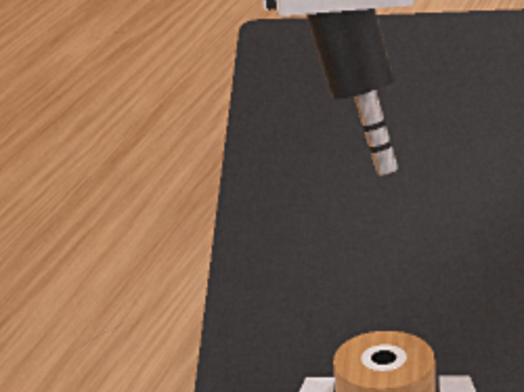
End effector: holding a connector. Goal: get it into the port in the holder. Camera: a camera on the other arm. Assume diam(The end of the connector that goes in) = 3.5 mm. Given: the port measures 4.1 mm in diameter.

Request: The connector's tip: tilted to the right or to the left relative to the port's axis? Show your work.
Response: Tip at (388, 173)
20 mm back along its center line: (352, 50)
If it were straight, that would be at (382, 45)
The difference has a component of 30.9 px to the left
At about 6.67 px/mm, that's 30.9 / 6.67 = 4.6 mm
Its rear end leans asin(4.6 / 20) = 13° that way, so its tip points to the right
So: Right
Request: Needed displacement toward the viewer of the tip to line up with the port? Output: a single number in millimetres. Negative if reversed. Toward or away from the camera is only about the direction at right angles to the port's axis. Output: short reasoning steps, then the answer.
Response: Tip at (388, 173), port at (383, 357)
Gap along the axis ≈ 25.6 mm
Pushed straight in, it lands at (394, 315)
Its miss has a component of 41.1 px away from the viewer
Scale that way ≈ 3.31 px/mm
Offset = 41.1 / 3.31 = 12.4 mm
So: +12.4
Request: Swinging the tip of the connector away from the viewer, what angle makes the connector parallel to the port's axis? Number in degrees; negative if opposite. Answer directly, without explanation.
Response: +1
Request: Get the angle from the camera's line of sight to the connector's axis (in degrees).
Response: 74
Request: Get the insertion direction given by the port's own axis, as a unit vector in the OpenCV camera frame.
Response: [0.05, 0.95, 0.31]
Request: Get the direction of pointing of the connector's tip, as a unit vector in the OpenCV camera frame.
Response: [0.28, 0.92, 0.28]
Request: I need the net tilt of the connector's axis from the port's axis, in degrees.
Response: 13
